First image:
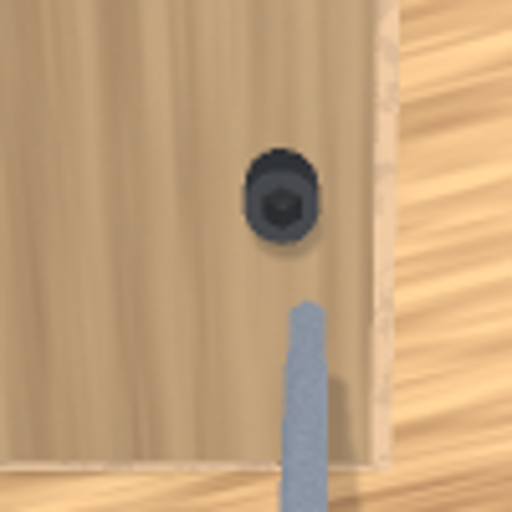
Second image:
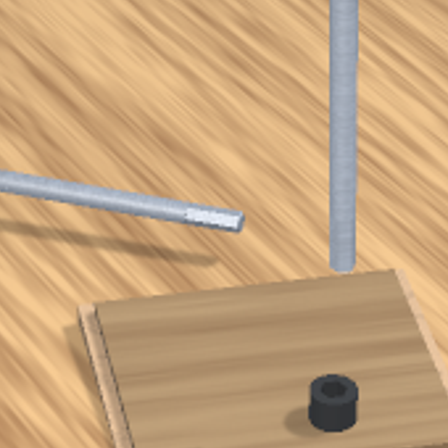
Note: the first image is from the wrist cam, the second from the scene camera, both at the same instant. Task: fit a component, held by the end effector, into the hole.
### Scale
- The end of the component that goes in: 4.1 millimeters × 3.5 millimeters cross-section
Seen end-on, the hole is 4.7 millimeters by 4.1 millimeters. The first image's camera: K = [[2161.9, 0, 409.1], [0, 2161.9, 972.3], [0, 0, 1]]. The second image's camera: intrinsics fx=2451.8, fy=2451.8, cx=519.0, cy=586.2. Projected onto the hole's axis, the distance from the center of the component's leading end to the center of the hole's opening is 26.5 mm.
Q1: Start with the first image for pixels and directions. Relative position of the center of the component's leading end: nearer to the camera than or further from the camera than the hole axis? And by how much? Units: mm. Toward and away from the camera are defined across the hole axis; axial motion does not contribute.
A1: 0.2 mm nearer

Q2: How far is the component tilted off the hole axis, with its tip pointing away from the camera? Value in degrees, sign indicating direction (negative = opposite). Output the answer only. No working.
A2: -0.9

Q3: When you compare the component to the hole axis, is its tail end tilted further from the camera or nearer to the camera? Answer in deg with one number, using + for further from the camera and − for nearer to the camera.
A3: 0.9

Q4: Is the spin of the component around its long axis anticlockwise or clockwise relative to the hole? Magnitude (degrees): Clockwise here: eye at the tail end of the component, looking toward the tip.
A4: Unclear from this view: somewhere between 23.0 degrees clockwise and 9.0 degrees anticlockwise. I'd look again from closer, or from another side.
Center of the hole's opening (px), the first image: [281, 208]
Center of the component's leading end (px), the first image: [307, 318]
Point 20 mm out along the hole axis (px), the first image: [281, 290]
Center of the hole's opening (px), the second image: [333, 389]
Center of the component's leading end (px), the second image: [342, 267]
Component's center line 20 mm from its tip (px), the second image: [343, 158]
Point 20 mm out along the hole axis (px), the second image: [336, 291]
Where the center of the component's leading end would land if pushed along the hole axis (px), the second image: [338, 398]
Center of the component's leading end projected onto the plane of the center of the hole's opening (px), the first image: [306, 206]
